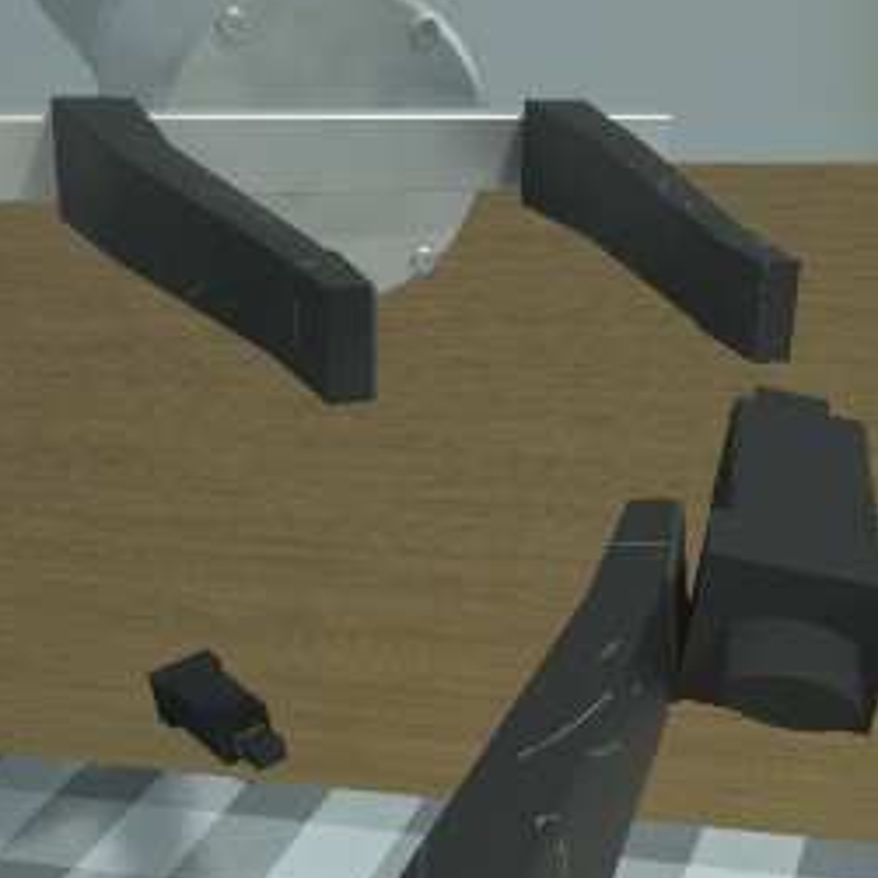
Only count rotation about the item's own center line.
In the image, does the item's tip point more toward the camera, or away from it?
Away

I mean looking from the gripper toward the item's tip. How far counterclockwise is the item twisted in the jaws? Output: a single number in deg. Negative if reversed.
-14

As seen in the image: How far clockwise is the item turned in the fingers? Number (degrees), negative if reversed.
+14

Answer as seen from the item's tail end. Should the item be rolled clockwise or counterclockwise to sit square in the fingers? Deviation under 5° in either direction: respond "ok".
Counterclockwise
